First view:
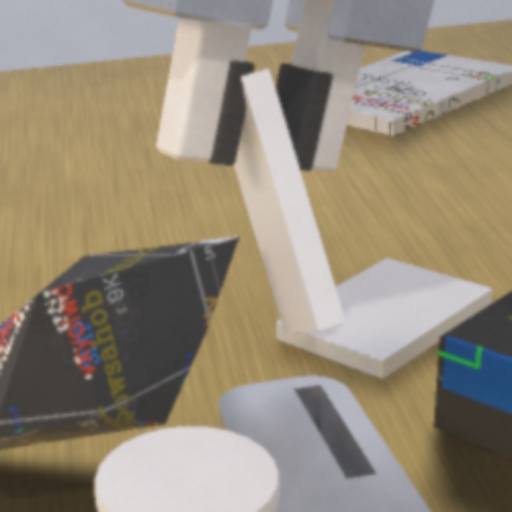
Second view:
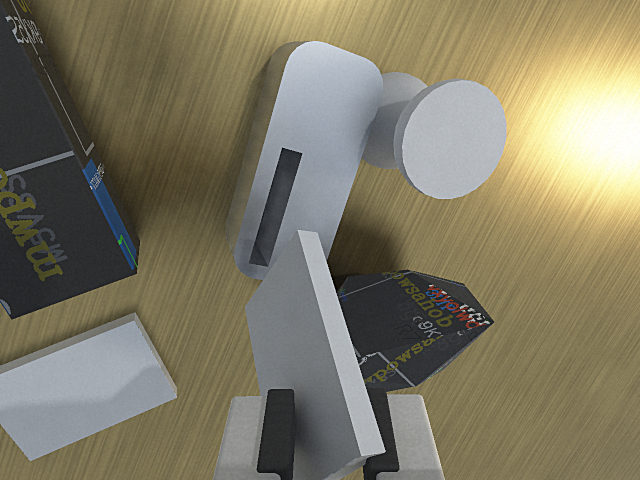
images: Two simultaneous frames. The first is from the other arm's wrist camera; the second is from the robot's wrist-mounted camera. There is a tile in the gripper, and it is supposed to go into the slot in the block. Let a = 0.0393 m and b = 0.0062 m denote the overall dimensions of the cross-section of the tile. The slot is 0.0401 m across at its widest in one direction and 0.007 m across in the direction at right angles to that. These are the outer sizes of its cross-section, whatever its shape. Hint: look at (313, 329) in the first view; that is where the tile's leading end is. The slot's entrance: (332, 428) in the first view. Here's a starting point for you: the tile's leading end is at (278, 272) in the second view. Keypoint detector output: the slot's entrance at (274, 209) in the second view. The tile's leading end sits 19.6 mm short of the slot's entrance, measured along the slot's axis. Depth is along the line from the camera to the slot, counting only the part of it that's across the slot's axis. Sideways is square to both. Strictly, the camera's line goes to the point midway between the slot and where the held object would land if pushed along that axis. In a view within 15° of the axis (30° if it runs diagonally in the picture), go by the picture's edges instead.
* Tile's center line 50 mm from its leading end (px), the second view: (318, 444)
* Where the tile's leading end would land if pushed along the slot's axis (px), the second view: (265, 247)

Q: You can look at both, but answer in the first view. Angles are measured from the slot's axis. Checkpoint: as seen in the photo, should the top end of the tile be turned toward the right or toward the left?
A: right

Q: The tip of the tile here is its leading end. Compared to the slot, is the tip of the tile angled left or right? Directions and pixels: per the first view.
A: Right.
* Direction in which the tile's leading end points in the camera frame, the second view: [-0.24, -0.78, 0.57]
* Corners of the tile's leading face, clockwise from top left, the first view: (285, 335), (308, 327), (346, 323), (318, 331)

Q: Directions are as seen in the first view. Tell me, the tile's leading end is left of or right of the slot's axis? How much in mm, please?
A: Left, 4.7 mm

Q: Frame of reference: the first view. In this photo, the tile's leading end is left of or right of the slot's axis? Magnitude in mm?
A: Left, 4.7 mm

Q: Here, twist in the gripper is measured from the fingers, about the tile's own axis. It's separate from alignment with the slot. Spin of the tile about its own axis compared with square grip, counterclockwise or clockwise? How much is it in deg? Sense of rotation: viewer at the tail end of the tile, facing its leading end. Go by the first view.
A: Clockwise, 29.2°

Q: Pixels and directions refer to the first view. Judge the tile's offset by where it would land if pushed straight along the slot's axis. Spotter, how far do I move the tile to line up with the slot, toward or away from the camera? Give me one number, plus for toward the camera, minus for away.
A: +12.6 mm

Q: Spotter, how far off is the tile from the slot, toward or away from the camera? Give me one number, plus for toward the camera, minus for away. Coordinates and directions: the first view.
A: -12.6 mm

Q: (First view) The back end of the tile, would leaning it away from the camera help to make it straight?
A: No

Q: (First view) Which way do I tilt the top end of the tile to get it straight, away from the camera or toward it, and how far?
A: Toward the camera, 25.8 degrees
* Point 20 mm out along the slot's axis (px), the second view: (289, 230)
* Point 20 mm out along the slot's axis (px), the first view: (333, 354)
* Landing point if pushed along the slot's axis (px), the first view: (313, 400)
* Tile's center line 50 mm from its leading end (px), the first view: (252, 126)
